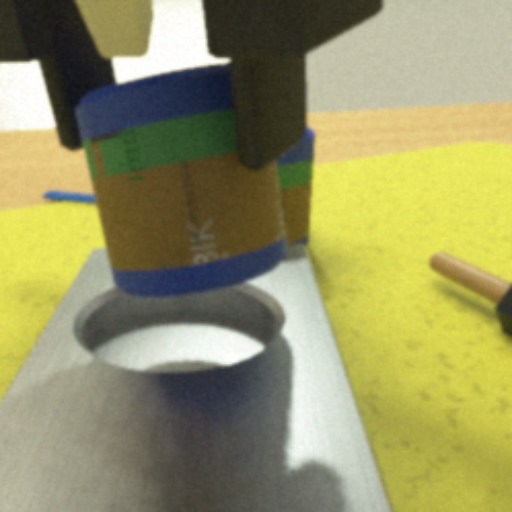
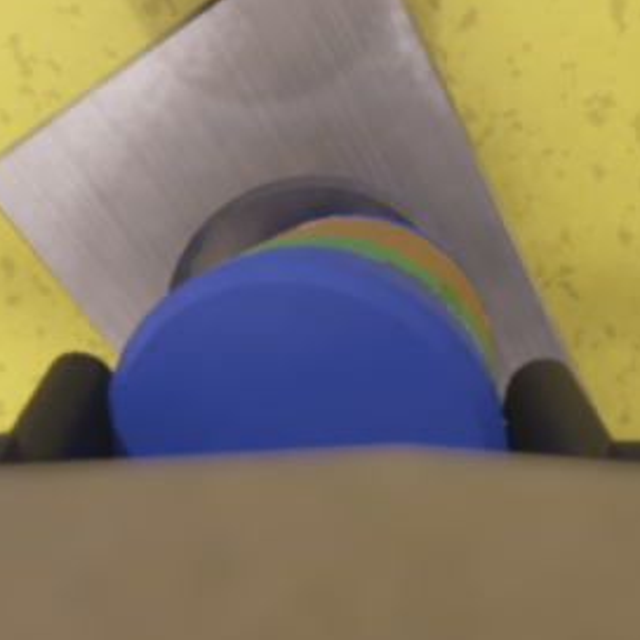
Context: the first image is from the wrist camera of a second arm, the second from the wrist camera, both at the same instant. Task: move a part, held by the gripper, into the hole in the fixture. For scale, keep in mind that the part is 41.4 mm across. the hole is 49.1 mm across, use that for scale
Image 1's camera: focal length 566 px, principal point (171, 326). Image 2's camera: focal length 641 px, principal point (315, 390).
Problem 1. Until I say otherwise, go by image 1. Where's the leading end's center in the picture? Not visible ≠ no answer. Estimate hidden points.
(200, 273)
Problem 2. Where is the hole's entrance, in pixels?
(178, 315)
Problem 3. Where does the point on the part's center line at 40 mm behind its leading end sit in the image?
(169, 97)
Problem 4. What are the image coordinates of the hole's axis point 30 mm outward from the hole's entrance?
(171, 198)
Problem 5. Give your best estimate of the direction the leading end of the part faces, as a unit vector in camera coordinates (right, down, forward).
[0.18, 0.94, 0.28]
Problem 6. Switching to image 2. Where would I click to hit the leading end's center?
(355, 347)
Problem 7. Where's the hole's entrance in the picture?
(316, 332)
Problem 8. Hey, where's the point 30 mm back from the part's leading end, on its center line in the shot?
(316, 420)
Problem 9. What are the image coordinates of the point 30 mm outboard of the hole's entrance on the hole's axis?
(319, 408)
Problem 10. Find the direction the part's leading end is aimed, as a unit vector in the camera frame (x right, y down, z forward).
[0.21, -0.35, 0.92]
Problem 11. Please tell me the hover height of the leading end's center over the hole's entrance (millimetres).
11.9 mm
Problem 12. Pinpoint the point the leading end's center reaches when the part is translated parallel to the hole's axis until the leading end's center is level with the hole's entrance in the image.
(350, 322)
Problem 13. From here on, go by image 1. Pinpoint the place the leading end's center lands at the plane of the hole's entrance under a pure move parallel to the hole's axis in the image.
(202, 318)
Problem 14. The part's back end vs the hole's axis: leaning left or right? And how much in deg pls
Left, 8°
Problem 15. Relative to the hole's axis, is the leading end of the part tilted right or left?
Right
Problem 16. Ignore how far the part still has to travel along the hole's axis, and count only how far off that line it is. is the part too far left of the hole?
no
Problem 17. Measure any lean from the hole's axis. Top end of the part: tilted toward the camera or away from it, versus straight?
Away
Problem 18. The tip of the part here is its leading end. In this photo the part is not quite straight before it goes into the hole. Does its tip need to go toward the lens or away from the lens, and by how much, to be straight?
Away from the lens, 11°
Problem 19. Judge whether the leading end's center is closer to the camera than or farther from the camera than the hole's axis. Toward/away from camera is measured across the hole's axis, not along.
Closer
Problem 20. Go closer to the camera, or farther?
Farther.
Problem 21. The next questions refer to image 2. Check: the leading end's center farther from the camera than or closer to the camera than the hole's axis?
Closer
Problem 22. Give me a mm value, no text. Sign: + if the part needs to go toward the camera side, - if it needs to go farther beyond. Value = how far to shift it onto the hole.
-1.0
